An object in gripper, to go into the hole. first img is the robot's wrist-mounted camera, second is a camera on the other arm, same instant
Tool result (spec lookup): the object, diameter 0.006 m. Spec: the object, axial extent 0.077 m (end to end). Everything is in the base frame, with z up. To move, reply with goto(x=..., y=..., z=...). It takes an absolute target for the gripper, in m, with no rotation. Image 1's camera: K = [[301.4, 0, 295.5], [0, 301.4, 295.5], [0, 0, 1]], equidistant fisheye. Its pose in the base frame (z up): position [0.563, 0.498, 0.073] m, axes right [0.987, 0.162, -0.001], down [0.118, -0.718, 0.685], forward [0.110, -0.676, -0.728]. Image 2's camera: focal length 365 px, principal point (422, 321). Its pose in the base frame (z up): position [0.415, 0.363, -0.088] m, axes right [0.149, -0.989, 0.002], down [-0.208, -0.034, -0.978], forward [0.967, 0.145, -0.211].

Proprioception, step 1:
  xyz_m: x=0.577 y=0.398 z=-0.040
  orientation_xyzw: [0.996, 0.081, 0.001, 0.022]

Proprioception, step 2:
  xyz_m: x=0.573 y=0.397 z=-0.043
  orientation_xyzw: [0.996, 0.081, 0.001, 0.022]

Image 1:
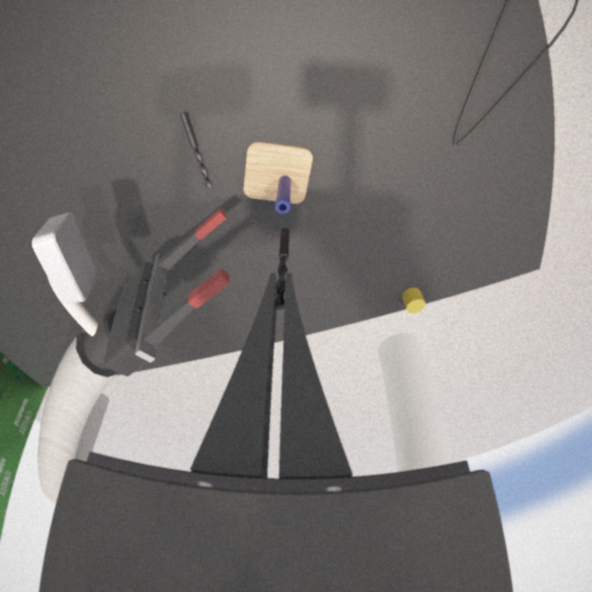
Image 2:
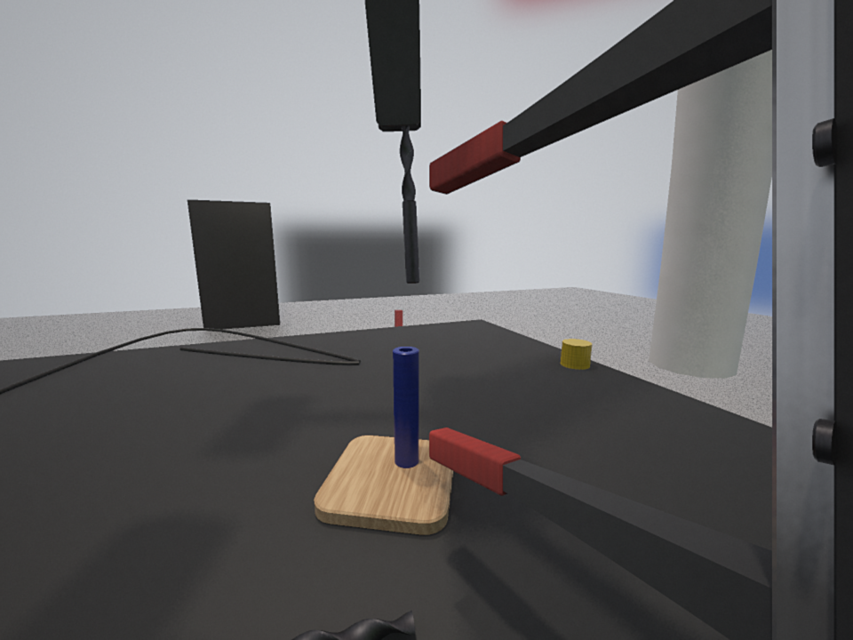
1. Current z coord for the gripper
-0.043 m

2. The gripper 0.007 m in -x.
goto(x=0.566, y=0.397, z=-0.043)

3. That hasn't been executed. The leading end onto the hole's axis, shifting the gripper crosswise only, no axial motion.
goto(x=0.570, y=0.400, z=-0.043)

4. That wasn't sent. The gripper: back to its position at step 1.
goto(x=0.577, y=0.398, z=-0.040)
